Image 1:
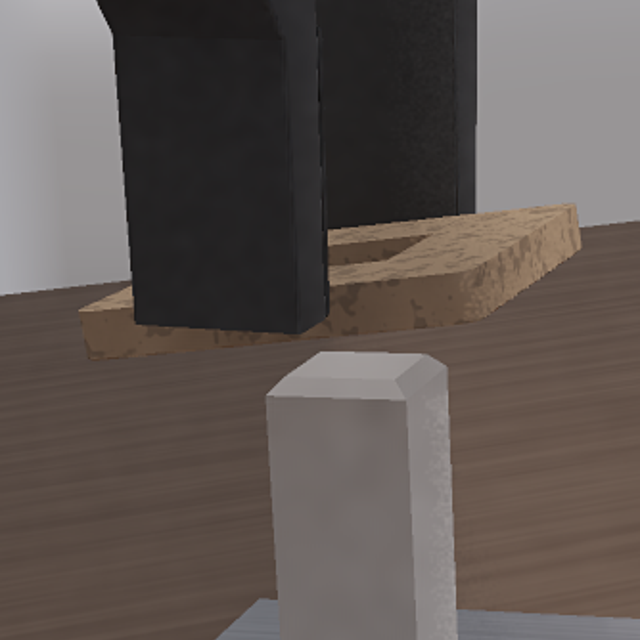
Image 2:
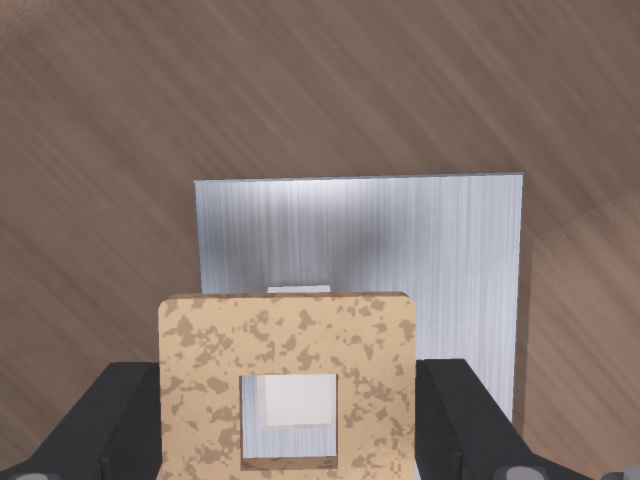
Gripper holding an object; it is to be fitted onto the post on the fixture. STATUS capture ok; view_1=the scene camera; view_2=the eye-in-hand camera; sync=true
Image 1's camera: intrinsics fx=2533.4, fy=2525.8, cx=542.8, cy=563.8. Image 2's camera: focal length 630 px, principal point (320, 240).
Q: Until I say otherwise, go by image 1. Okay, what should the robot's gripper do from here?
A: Tilt the object's back end 7 deg right and 3 deg toward the camera, pivoting on its leading end. Move the object 0.9 mm right and 1.5 mm away from the camera. Then slide it straight on.

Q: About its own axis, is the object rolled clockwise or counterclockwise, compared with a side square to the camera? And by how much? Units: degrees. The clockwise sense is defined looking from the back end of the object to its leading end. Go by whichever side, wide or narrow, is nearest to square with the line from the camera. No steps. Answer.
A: 21 deg clockwise
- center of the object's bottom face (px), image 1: (346, 302)
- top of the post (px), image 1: (357, 365)
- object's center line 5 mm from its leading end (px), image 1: (339, 262)
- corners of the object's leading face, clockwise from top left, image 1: (80, 362), (236, 284), (586, 247), (479, 323)
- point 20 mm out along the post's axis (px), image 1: (349, 204)
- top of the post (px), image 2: (298, 394)
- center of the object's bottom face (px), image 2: (289, 411)
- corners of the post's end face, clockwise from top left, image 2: (264, 365), (329, 363), (331, 423), (267, 425)
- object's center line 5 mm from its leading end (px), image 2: (289, 421)
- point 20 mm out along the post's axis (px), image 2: (297, 443)
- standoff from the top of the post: 8.3 mm
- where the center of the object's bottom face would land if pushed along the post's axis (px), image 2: (290, 393)
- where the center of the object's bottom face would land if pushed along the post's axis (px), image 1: (349, 368)

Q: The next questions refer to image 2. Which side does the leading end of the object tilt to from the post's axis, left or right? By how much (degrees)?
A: 0 deg

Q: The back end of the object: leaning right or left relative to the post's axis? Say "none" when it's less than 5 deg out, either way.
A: none
